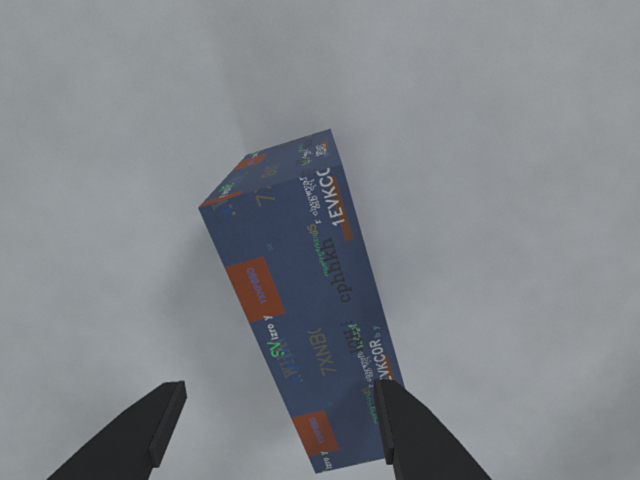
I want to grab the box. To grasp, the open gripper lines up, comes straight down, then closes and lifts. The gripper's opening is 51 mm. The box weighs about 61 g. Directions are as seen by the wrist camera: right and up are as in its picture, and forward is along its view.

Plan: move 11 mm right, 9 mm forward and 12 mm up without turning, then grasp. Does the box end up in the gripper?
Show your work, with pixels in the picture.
Open fingertips: [233, 336] and [406, 334]
Their height above the table: 65 mm
Way in: clear.
The fingers overlap it by 7 mm from their tips.
Width at the pads: 38 mm
Once gripped, the pads press on it about 15° from head-on.
Weight: about 61 g
Center of mass: [323, 284], 2 mm horizontally from the middle of where it's gripped
The pads can hold that.
Answer: Yes.

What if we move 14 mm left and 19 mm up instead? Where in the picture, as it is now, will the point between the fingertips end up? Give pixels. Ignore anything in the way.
[229, 317]

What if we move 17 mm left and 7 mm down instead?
[219, 411]

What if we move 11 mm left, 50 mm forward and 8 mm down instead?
[264, 359]

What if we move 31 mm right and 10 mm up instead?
[393, 349]

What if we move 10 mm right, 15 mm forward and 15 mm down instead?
[318, 416]

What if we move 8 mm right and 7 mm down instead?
[311, 413]

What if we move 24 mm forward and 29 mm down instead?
[287, 446]

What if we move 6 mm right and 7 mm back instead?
[299, 398]
